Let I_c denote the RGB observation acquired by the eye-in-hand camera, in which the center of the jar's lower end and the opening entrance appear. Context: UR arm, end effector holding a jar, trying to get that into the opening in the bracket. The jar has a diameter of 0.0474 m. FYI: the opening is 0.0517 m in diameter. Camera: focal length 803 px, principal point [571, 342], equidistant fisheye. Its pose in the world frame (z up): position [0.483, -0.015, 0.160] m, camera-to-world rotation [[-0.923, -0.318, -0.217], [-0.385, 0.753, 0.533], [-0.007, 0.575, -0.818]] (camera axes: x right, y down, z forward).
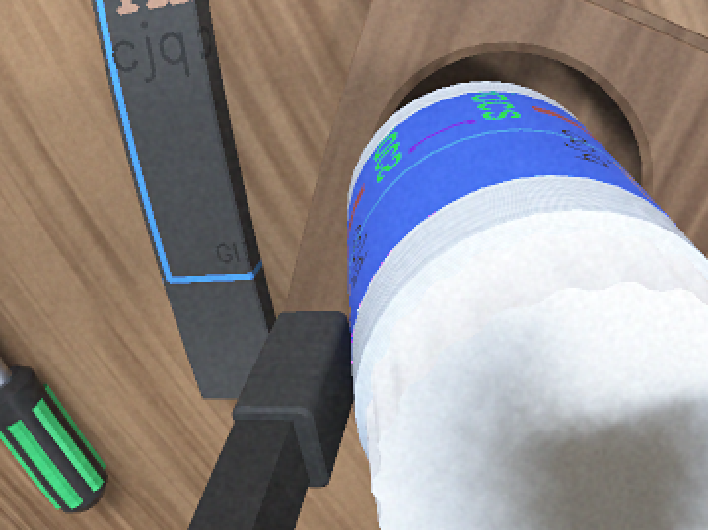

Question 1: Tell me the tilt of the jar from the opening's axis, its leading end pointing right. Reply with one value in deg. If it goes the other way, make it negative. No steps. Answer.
-14
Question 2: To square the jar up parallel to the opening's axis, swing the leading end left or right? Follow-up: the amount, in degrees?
14 degrees right
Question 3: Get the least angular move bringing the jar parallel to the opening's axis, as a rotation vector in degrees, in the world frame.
[-8, 13, 0]
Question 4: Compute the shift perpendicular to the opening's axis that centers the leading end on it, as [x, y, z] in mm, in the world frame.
[-4.4, -1.8, 0.0]
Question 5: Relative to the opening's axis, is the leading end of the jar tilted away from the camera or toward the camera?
Away
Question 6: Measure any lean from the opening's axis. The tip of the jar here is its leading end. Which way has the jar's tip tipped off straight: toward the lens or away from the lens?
Away from the lens, by 6°.
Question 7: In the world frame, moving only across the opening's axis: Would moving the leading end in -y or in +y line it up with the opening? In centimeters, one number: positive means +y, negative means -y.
-0.2
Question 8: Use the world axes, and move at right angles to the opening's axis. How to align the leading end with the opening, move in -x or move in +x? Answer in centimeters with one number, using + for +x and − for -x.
-0.4
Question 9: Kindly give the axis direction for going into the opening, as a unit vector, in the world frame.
[0.00, 0.00, -1.00]
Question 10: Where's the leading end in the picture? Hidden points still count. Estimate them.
[478, 205]
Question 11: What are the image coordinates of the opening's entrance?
[508, 182]
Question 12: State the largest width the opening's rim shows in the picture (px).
266
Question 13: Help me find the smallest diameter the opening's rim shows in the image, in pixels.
241
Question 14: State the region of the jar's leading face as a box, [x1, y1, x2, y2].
[358, 90, 592, 309]
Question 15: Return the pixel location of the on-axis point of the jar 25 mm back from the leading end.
[502, 266]
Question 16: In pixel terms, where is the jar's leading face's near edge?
[500, 91]
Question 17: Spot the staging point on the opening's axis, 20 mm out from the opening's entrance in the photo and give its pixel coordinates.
[499, 229]
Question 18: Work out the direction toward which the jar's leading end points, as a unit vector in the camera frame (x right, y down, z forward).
[-0.25, -0.52, 0.82]
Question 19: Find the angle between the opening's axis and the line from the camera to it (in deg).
24
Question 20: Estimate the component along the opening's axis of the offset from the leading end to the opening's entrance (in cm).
1.0
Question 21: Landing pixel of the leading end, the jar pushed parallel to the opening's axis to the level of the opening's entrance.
[483, 182]
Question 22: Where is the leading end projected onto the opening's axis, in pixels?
[504, 205]
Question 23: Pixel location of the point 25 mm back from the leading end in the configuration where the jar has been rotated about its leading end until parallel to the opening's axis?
[460, 275]
